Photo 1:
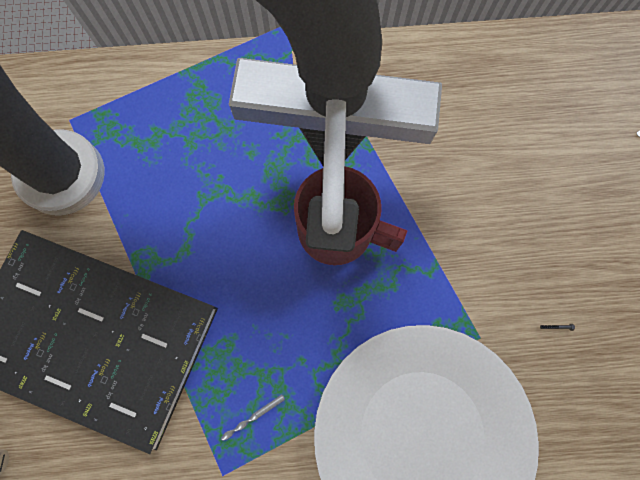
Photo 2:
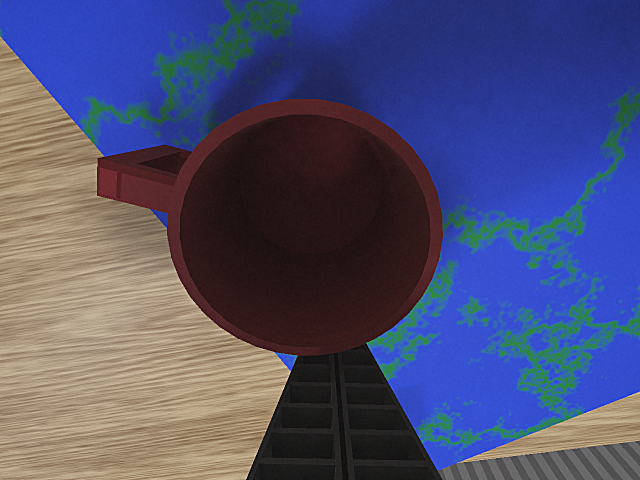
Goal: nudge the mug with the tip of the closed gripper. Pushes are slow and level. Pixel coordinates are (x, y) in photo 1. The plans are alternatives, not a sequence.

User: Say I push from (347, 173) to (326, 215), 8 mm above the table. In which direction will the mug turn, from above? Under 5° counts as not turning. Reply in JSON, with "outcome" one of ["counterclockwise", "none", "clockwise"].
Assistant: {"outcome": "counterclockwise"}

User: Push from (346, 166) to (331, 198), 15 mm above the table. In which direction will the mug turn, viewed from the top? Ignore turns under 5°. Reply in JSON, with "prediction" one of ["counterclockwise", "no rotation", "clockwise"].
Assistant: {"prediction": "counterclockwise"}

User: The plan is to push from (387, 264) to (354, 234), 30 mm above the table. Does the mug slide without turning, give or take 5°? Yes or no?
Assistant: Yes

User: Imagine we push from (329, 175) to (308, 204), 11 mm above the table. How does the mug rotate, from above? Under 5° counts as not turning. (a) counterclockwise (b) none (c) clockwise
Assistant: a

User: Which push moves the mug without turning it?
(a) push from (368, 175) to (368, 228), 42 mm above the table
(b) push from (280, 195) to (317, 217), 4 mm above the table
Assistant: (b)

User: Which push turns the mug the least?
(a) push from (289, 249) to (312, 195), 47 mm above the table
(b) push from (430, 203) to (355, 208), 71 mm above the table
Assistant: (b)
